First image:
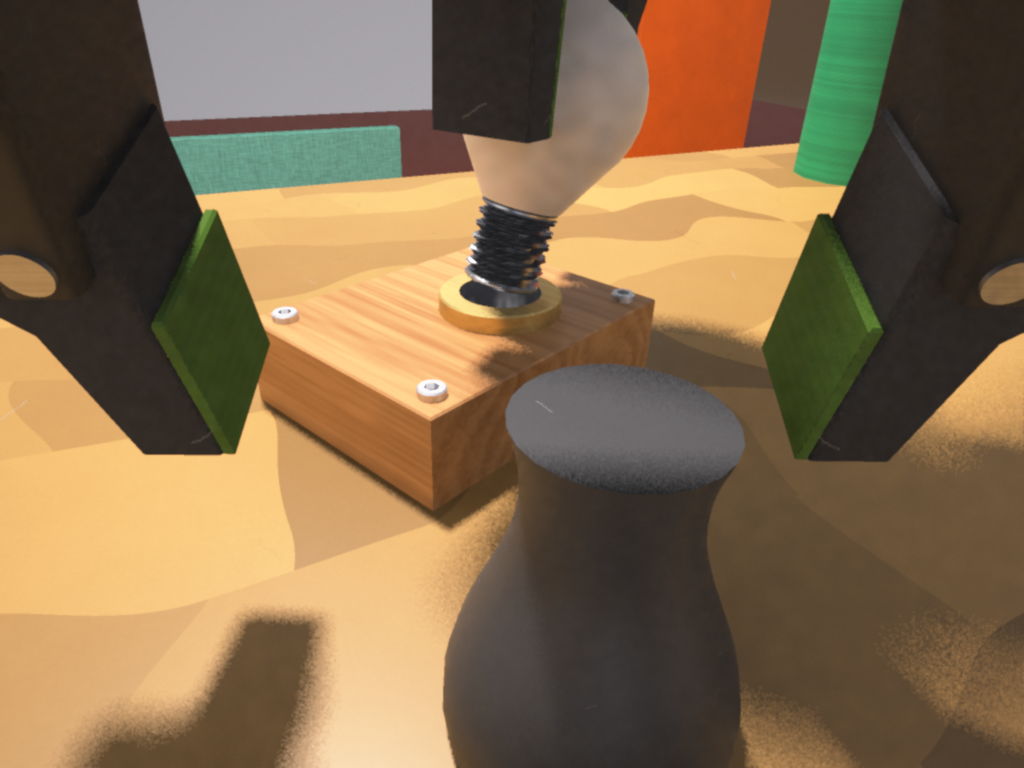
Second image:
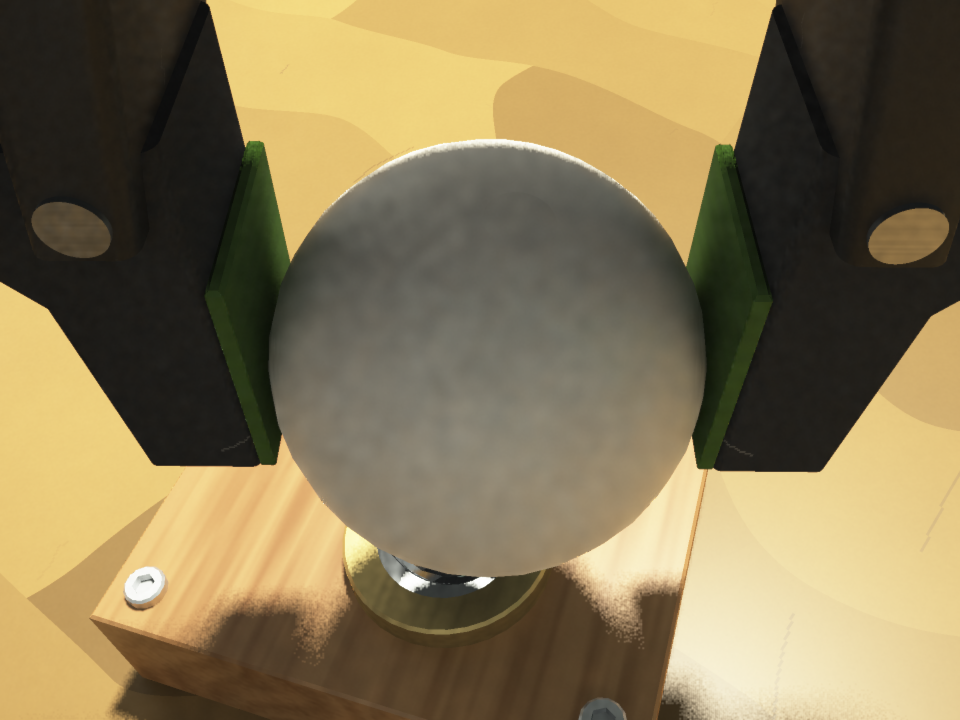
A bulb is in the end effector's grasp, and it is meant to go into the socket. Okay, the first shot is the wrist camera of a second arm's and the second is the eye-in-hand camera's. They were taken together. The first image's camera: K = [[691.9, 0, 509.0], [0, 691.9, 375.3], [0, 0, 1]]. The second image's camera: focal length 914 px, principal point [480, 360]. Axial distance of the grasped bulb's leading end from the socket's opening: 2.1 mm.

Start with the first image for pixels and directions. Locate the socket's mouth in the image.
[500, 291]
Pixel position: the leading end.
[500, 281]
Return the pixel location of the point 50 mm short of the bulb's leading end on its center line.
[566, 33]
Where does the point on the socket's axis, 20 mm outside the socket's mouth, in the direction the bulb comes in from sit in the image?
[502, 199]
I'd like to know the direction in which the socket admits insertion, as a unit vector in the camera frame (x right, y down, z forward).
[-0.03, 0.87, 0.49]
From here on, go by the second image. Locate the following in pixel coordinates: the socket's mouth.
[446, 532]
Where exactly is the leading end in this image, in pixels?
[447, 522]
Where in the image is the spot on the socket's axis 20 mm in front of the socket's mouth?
[427, 438]
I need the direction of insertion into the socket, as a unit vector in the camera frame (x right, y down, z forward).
[0.08, 0.66, 0.75]
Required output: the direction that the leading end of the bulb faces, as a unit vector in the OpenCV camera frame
[-0.12, 0.52, 0.84]
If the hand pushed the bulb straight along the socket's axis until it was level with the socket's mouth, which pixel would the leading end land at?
[449, 530]
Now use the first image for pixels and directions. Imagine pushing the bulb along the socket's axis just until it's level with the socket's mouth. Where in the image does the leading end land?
[500, 290]
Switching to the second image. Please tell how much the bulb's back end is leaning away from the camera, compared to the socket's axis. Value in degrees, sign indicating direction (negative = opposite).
-12
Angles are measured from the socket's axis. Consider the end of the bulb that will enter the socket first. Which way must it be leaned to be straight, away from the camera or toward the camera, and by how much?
Toward the camera, 12°
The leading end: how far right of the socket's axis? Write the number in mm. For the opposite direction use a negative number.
0
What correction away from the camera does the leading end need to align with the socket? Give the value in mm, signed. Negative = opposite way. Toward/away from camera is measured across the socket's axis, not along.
0
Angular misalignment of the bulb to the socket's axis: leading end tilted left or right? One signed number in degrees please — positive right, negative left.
-9
